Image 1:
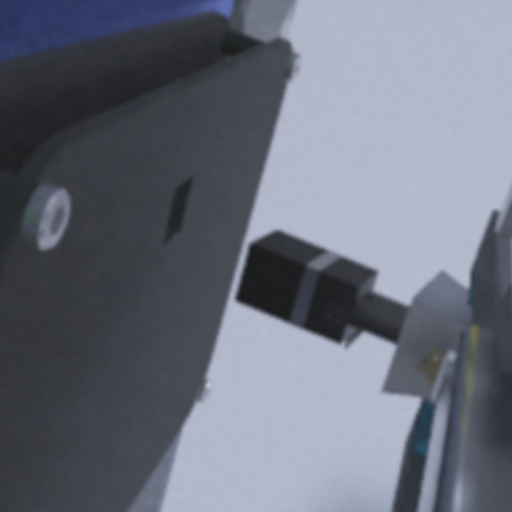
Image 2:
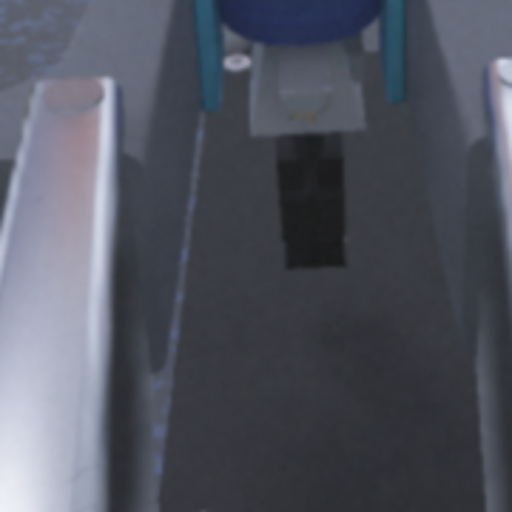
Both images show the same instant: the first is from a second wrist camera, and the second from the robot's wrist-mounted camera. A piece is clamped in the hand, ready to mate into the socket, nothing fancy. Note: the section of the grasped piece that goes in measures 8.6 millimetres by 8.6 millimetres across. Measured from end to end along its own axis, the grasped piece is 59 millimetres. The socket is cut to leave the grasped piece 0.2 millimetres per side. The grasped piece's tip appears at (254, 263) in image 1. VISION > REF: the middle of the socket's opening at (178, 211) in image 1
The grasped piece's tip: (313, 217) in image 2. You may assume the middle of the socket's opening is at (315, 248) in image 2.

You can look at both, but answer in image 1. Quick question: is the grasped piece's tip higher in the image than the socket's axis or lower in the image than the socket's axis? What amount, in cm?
0.34 cm lower
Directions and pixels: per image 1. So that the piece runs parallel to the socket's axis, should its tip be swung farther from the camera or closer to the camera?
Closer
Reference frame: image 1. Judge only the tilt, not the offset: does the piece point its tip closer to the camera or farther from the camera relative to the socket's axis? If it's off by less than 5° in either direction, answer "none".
Farther
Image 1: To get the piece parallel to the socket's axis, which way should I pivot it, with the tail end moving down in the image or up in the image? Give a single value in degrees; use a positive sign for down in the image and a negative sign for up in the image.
-3
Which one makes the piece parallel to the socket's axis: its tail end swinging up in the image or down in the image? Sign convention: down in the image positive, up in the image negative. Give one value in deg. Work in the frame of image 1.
-3
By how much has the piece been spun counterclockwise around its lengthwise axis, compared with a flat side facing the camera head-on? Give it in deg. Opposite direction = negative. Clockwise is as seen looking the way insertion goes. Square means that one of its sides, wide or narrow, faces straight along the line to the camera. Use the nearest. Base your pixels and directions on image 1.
+22
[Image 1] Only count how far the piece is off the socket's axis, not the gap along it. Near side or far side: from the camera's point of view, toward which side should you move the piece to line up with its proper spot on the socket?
Far side
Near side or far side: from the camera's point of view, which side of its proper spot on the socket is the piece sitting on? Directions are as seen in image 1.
Near side
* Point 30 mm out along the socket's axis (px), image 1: (384, 282)
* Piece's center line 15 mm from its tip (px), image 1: (358, 306)
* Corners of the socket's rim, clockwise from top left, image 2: (285, 231), (343, 228), (347, 266), (285, 269)
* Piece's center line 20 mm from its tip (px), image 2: (306, 108)
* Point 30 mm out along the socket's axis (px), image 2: (308, 73)
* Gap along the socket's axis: 1.31 cm
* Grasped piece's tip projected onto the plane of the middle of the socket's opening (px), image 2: (316, 293)
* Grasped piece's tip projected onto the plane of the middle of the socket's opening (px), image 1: (155, 229)
